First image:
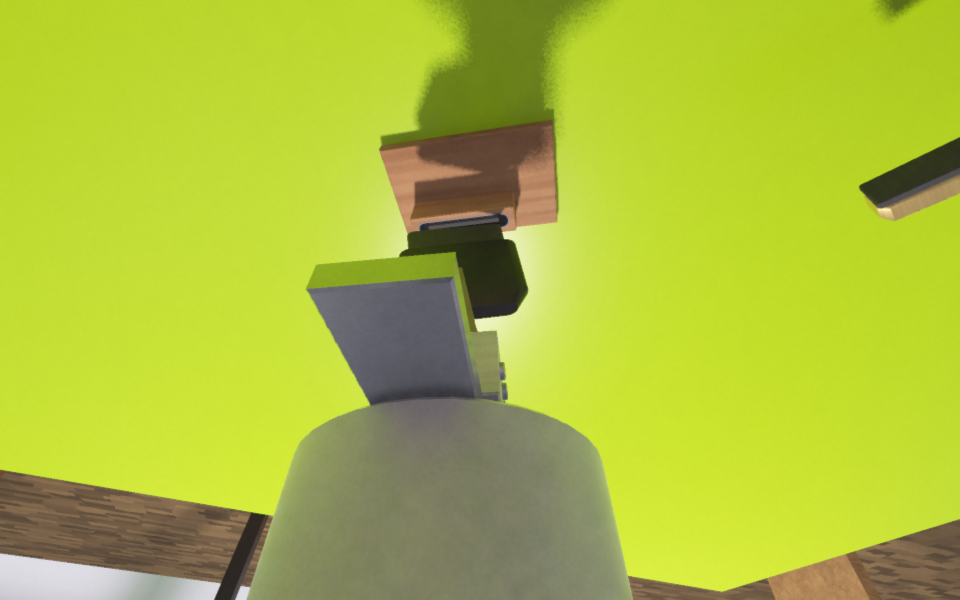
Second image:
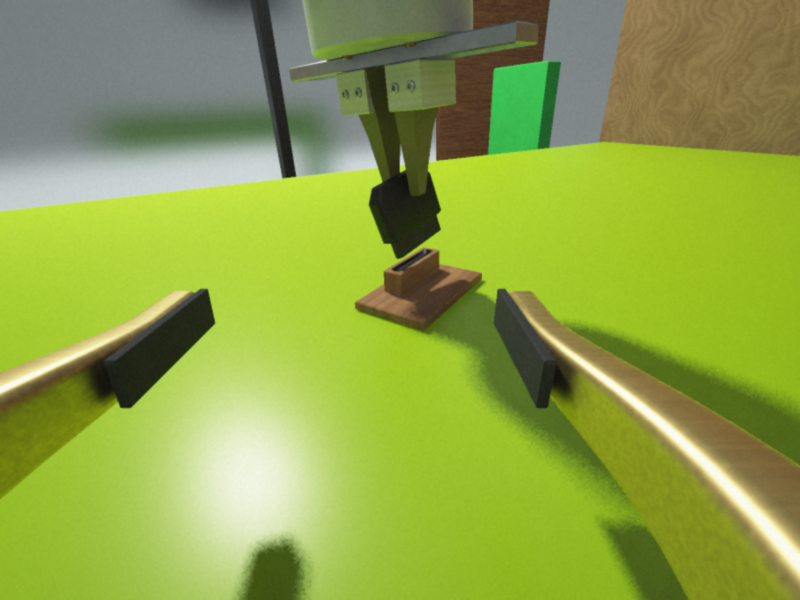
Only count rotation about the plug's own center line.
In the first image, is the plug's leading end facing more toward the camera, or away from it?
Away

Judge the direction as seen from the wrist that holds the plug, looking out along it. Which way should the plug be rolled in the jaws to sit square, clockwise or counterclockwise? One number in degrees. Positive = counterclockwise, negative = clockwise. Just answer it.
6
